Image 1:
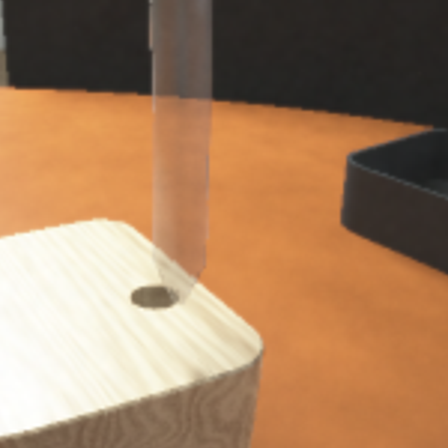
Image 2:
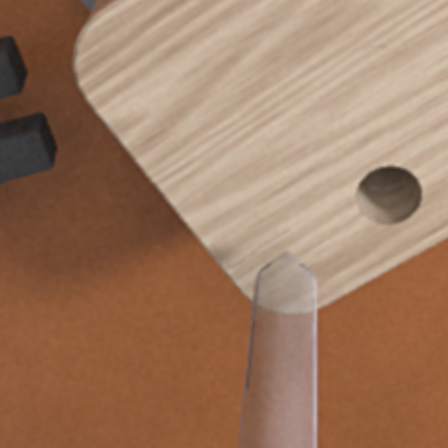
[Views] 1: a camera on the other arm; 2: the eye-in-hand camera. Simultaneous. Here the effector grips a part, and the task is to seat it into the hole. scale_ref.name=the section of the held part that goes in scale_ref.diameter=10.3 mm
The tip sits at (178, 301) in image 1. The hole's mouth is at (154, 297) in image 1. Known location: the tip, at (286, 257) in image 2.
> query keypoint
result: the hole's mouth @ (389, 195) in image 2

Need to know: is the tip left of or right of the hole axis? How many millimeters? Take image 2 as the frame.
Left, 19 mm
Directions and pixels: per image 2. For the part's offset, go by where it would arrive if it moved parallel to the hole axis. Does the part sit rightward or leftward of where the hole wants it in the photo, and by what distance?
Leftward, 19 mm
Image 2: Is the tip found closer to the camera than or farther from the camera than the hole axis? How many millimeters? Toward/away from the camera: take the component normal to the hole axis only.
Farther, 4 mm
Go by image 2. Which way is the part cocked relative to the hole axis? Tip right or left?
Right
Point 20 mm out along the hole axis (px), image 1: (155, 219)
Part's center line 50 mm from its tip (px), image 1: (181, 58)
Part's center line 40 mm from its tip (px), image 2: (279, 405)
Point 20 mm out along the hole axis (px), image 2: (402, 252)
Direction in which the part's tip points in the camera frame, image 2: [0.05, -0.41, 0.91]
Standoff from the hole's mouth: 10 mm
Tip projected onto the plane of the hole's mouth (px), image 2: (285, 229)
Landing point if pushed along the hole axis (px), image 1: (177, 341)
